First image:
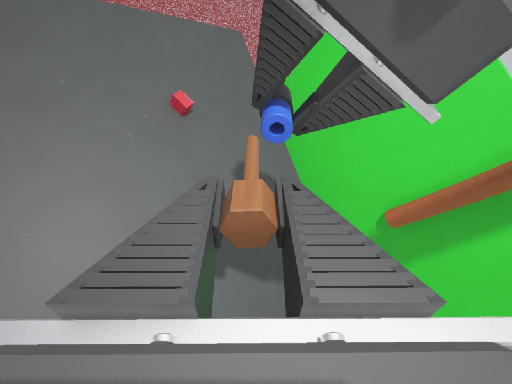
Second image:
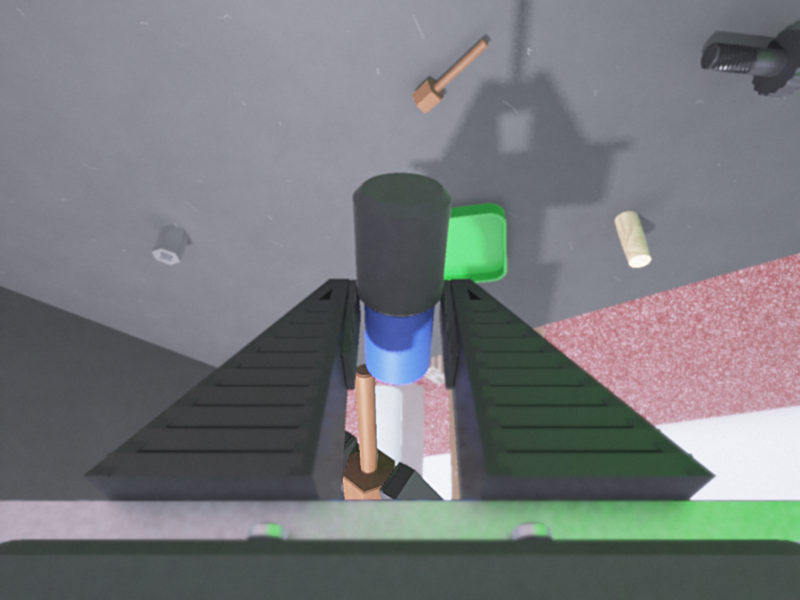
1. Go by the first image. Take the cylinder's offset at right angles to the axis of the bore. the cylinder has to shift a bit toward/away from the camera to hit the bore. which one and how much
toward, 0.9 mm
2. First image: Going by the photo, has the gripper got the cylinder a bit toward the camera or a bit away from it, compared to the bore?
A bit away from the camera, 0.9 mm.
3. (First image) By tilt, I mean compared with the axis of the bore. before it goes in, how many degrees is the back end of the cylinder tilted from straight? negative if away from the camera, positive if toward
+2°
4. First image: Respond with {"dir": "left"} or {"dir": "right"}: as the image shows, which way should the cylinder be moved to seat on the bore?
{"dir": "right"}
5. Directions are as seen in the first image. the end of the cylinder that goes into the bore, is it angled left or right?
left
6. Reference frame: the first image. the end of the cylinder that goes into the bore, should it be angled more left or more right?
right
